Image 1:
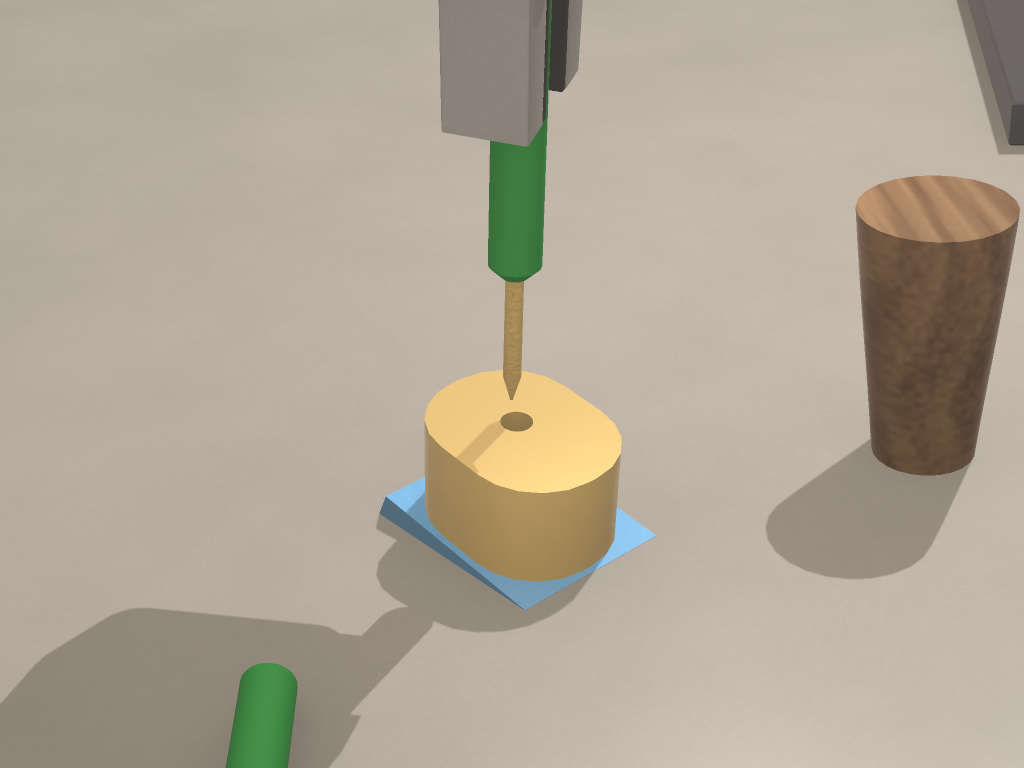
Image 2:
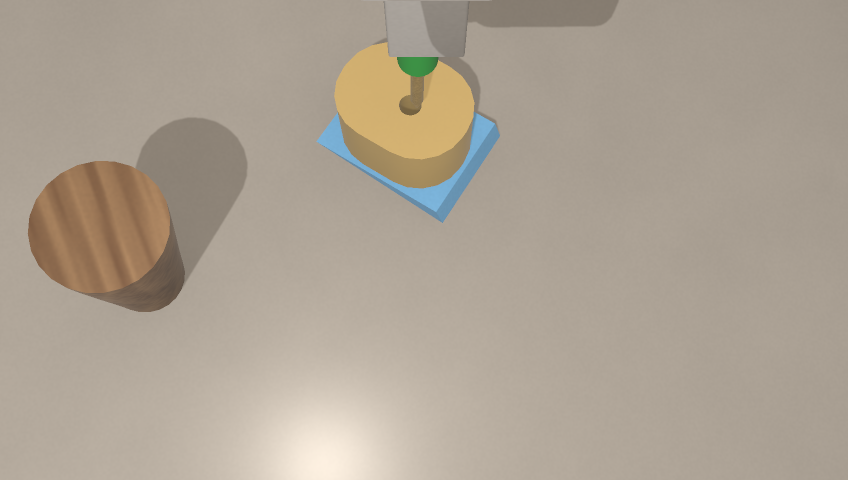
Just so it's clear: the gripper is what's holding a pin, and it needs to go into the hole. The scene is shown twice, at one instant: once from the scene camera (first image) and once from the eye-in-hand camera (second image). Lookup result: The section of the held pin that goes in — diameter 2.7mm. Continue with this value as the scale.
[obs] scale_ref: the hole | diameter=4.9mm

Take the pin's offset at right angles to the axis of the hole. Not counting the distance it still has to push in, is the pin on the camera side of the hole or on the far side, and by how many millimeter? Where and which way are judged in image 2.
On the camera side, 1.8 mm.
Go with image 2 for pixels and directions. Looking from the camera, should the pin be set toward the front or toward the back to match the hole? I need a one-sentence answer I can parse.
It should be set toward the back.
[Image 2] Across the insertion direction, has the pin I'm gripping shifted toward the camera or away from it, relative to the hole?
It has shifted toward the camera.
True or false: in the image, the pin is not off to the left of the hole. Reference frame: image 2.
True
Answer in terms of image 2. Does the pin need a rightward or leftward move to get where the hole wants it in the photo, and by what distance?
Leftward, 1.4 mm
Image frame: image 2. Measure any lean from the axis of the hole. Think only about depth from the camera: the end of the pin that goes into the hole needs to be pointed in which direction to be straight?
Toward the camera
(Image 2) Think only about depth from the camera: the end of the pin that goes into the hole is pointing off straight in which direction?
Away from the camera
